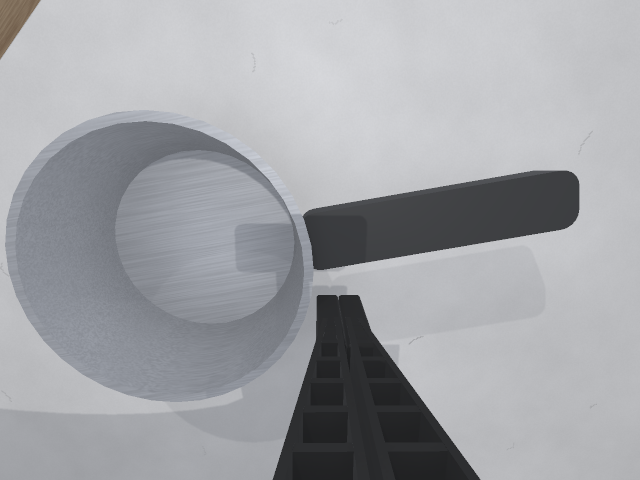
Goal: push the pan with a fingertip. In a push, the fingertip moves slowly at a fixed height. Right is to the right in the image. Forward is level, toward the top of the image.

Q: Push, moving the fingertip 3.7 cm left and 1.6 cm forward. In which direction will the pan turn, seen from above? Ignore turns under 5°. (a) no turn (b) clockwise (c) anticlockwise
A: a

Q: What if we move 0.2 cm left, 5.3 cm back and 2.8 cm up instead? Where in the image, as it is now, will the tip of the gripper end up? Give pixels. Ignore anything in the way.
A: (336, 474)

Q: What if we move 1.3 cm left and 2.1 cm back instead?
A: (309, 359)
